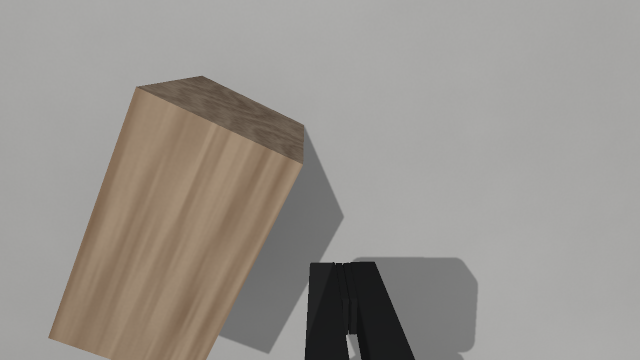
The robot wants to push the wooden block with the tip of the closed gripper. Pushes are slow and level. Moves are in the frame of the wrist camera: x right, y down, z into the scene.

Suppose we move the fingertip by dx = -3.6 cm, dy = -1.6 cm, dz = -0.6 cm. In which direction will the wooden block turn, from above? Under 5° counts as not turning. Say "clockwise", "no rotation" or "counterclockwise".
no rotation
